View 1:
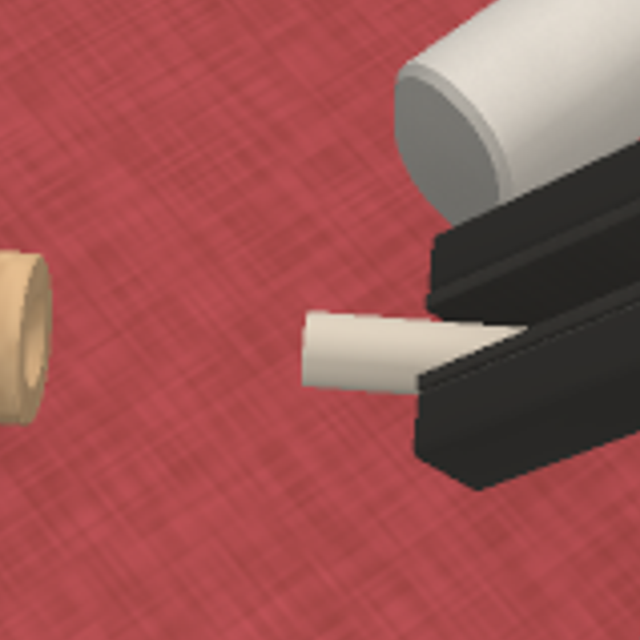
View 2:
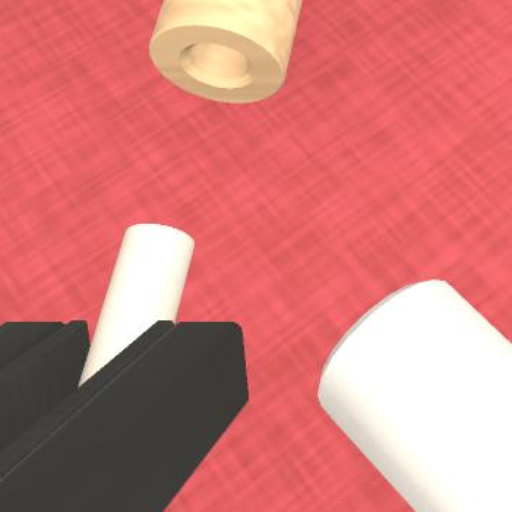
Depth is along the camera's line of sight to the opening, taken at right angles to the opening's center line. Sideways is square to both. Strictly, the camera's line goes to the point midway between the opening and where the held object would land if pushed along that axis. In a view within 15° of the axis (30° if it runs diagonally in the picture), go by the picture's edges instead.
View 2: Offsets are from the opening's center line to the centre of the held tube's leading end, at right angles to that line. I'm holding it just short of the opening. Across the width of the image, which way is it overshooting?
To the left.

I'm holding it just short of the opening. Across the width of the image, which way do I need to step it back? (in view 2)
To the right.

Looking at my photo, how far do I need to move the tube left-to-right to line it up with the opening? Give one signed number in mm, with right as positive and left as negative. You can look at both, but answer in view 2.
+1.4 mm

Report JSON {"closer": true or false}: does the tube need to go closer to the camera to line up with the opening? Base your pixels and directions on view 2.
{"closer": false}

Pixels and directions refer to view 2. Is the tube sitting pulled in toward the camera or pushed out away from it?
Pulled in toward the camera, 2.8 mm.

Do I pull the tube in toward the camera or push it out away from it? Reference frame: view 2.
Push it out away from the camera, 2.8 mm.
